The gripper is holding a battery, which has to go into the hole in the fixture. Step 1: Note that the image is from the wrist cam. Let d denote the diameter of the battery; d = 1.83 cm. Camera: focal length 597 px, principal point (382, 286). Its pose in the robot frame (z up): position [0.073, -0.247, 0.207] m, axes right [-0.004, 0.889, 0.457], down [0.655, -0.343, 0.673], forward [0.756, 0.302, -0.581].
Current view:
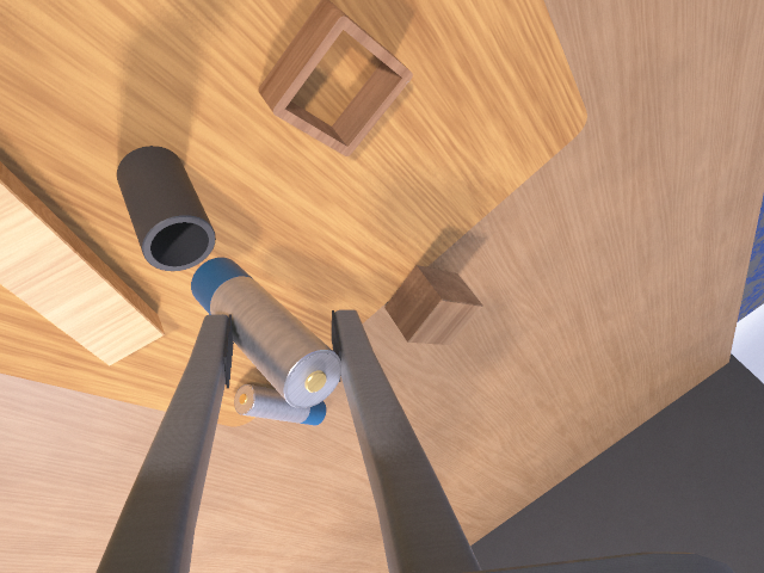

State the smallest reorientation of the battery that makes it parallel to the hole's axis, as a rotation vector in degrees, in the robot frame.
[11, 15, 0]
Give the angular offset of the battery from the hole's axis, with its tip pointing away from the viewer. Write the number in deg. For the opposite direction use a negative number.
14
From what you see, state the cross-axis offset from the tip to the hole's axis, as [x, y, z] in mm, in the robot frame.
[-5.9, -6.7, 0.0]
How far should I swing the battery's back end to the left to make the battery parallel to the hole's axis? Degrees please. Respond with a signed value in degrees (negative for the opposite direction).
11
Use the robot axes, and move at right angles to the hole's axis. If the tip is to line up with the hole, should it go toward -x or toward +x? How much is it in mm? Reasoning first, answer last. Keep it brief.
Move to the right ≈ -6.4 mm, along [-0.06, 1.00, 0.00]
Move away from the viewer ≈ -6.2 mm, along [1.00, 0.06, 0.00]
x: -6.4 × -0.06 + -6.2 × 1.0 = -5.8 mm
So: 5.8 mm -x
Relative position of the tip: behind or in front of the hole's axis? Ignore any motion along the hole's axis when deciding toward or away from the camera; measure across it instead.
behind
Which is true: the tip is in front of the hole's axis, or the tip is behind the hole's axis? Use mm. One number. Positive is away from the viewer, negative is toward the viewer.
6.2
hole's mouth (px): (180, 245)
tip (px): (216, 281)
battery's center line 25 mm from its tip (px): (248, 313)
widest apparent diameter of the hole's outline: 59 px
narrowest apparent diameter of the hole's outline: 43 px
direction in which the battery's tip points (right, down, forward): [-0.60, -0.42, 0.69]
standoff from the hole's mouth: 16.6 mm
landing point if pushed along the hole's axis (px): (202, 250)
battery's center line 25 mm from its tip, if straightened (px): (239, 333)
